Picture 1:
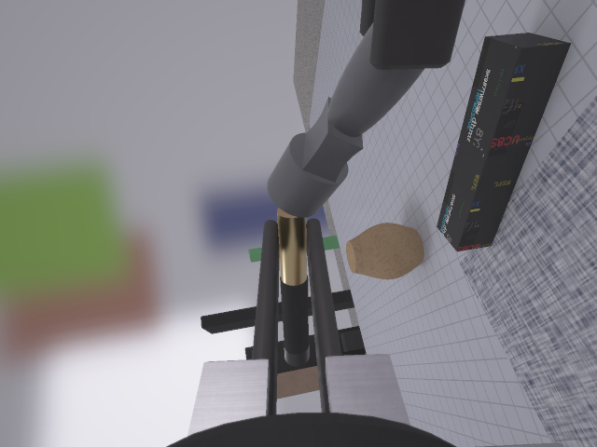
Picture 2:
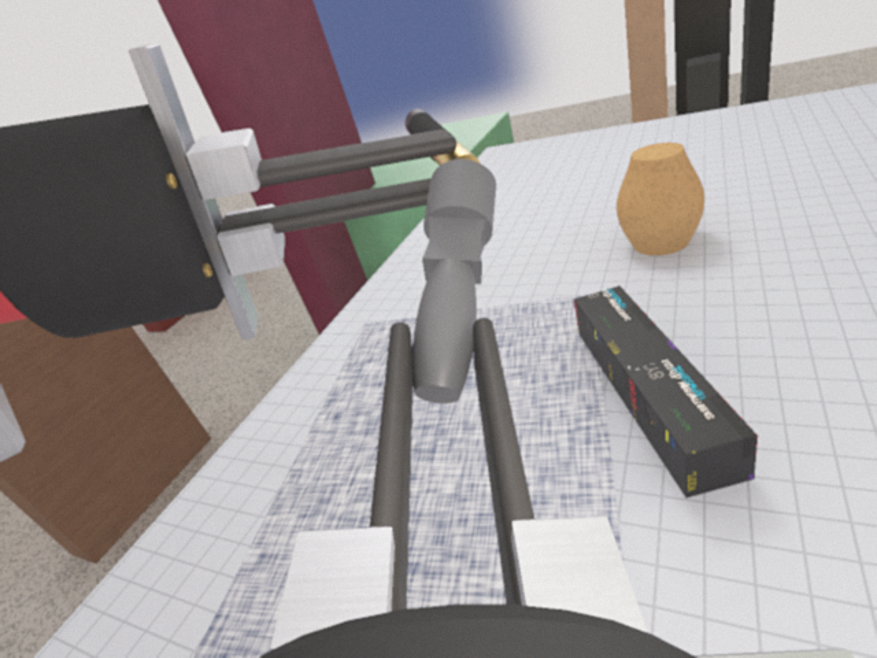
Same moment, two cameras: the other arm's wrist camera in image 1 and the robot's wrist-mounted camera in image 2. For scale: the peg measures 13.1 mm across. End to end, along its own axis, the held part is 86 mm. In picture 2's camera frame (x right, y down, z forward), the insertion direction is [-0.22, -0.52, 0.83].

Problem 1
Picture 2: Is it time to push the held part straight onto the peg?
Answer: Not yet. Swing the held part's back end 18° right and 28° up in the image, pivoting on its leading end. Shift the held part 3.8 mm right and 1.9 mm up in the image. Then push it straight on.
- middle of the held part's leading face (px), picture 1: (294, 193)
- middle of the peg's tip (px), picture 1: (291, 210)
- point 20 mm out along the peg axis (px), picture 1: (289, 169)
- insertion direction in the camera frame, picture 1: [0.02, 0.85, 0.53]
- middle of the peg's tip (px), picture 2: (465, 171)
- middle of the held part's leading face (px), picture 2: (463, 184)
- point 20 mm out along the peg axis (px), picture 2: (480, 185)
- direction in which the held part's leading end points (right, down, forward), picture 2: [0.12, -0.86, 0.49]
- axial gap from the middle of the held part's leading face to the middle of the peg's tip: 10.7 mm
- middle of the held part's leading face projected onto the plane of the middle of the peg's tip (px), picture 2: (456, 176)
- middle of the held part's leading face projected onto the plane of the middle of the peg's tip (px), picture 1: (295, 214)

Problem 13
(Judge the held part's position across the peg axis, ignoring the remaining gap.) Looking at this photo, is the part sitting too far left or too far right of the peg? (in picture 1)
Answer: It's sitting too far right.

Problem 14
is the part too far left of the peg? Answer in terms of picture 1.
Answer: no

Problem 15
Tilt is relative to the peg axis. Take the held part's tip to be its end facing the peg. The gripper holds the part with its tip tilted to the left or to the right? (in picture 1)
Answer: The tip is tilted to the left.

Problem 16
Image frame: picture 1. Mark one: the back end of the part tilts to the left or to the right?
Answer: right
